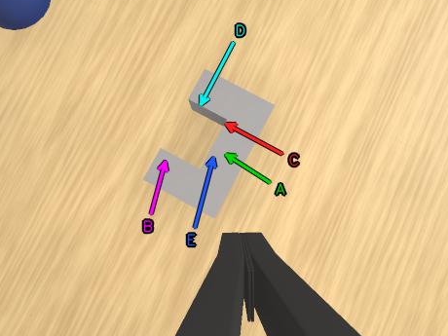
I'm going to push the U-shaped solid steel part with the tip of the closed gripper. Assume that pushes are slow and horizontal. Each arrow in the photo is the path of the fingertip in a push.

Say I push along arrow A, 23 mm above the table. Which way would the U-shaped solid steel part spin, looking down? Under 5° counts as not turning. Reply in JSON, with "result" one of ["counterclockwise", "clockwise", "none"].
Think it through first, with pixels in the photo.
The push goes from (269, 182) to (226, 154).
In the photo, it goes mostly left.
The center of mass is at (215, 147).
The push's line passes through the center of mass.
Pushing left, through the center of mass, slides it with almost no turn.
Answer: {"result": "none"}
